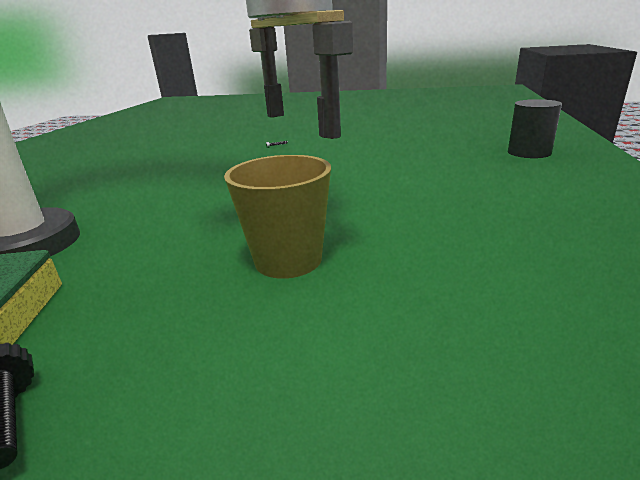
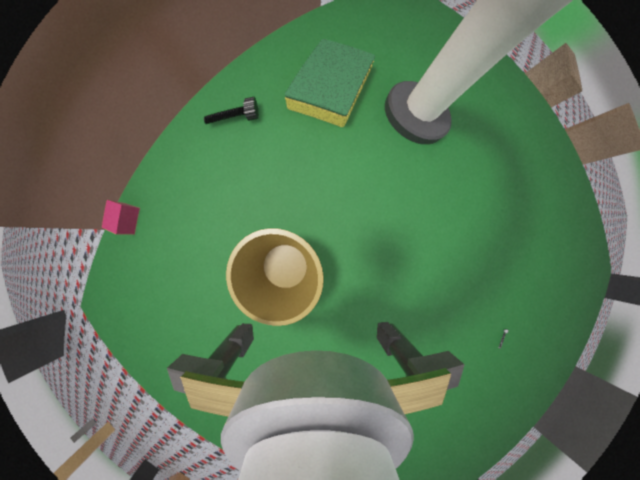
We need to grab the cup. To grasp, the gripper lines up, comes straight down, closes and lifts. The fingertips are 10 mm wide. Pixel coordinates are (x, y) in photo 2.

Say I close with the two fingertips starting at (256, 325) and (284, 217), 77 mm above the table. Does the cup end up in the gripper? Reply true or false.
false
